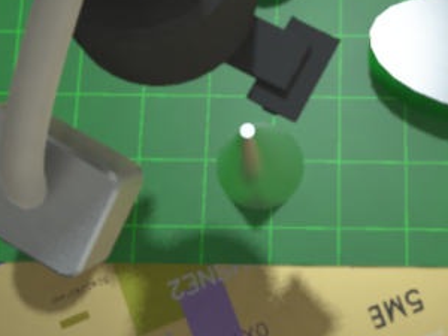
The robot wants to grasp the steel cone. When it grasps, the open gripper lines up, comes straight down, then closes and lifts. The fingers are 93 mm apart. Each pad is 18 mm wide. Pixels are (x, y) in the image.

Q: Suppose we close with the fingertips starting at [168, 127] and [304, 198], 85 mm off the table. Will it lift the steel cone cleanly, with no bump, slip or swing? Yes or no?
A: No
